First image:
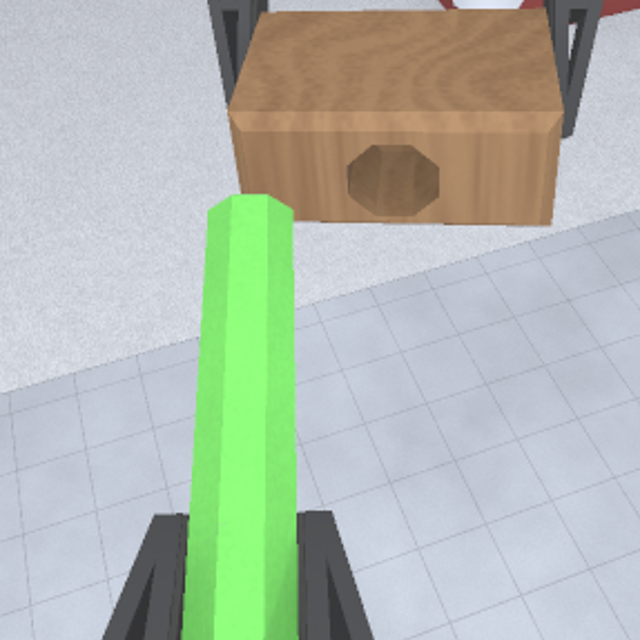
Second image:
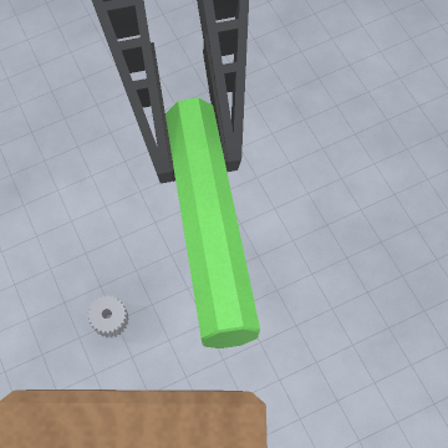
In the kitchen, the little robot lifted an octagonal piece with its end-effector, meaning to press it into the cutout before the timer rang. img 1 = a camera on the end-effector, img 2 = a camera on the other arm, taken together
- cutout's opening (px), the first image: x=392, y=181
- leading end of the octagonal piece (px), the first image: x=251, y=217
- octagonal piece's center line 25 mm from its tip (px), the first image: x=247, y=369
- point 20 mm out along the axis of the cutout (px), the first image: x=385, y=270
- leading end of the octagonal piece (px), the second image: x=230, y=339
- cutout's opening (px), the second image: x=134, y=390
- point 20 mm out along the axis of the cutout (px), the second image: x=135, y=298
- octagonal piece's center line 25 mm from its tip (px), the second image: x=212, y=238
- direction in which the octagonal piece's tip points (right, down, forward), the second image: [0.12, 0.91, -0.40]
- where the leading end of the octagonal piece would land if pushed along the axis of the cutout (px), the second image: x=231, y=391
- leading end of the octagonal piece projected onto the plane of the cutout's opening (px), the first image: x=262, y=172

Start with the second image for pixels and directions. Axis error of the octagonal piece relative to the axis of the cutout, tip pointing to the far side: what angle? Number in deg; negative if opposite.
-13.1

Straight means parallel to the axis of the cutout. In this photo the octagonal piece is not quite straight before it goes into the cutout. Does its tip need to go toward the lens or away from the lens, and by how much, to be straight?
Away from the lens, 13.1°

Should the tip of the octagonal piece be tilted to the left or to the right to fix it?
The tip should be tilted to the left.

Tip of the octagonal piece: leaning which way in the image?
Right

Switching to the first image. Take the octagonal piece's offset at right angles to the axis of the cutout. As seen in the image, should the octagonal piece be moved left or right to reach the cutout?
Right

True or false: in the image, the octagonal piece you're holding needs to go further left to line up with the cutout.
False
